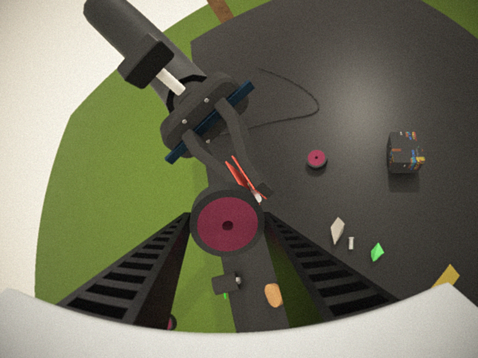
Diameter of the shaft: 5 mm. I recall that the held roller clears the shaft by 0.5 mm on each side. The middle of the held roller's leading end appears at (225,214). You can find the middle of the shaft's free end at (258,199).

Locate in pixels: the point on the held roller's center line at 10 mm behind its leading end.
(227,222)

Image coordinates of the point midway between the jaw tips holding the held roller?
(226,219)

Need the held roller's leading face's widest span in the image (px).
68

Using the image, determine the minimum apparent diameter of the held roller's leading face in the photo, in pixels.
62

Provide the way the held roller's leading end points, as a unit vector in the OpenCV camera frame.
[-0.12, -0.26, 0.96]

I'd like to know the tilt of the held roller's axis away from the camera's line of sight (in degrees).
25

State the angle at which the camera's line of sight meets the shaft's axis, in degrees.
21

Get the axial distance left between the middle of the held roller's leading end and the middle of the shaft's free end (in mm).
25.8

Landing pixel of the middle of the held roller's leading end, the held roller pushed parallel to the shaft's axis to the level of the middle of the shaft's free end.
(225,200)

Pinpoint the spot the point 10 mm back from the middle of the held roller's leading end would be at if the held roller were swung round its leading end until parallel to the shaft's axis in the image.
(225,221)
